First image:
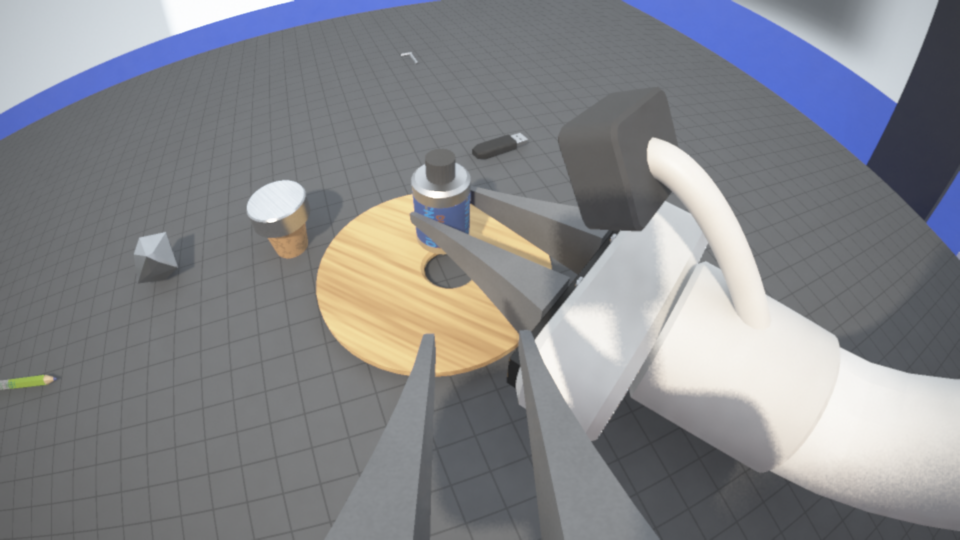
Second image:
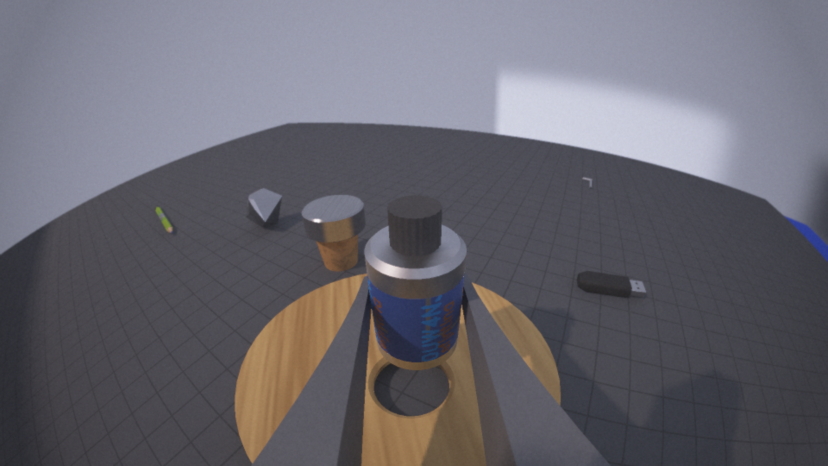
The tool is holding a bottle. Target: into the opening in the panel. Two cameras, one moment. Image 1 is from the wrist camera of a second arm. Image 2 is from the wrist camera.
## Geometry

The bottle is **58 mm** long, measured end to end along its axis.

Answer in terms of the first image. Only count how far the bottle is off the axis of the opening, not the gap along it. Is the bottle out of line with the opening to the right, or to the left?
left
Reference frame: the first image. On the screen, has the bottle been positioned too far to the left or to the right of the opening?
It has been positioned too far to the left.
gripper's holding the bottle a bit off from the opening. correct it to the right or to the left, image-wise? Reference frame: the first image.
to the right
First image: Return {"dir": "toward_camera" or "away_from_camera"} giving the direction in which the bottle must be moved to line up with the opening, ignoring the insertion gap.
{"dir": "toward_camera"}
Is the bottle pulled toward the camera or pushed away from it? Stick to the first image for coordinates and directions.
pushed
